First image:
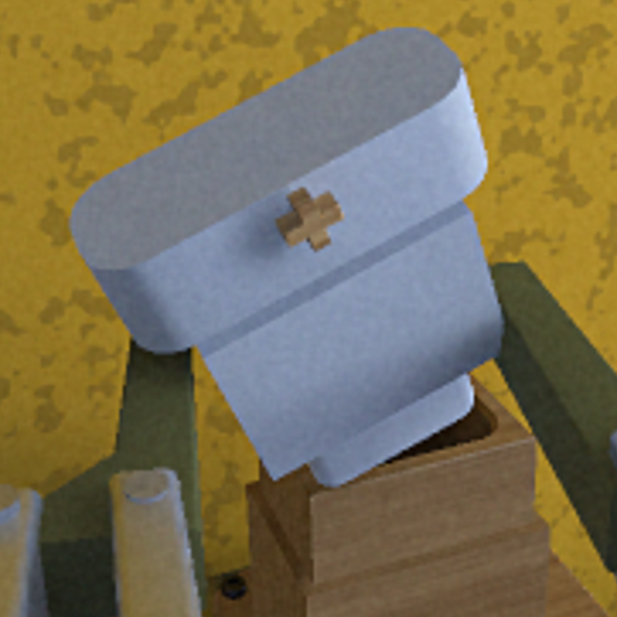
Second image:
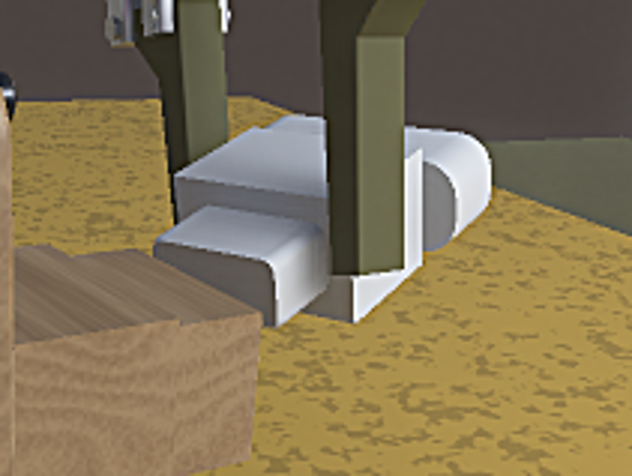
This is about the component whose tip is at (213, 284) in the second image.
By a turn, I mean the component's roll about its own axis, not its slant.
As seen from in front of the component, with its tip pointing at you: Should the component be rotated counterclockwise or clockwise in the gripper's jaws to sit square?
Counterclockwise
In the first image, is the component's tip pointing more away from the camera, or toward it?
Away
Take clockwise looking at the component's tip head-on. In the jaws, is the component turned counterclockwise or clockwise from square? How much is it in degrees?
Clockwise, 16 degrees
